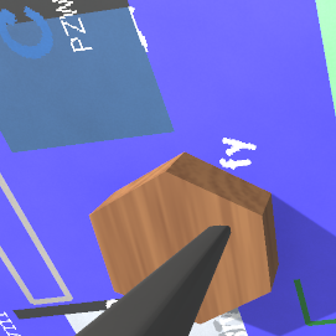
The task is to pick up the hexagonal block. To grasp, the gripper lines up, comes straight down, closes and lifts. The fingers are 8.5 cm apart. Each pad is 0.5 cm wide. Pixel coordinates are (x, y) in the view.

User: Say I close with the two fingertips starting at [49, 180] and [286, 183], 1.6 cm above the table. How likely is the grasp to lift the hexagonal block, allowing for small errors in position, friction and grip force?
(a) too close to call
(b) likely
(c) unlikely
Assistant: c
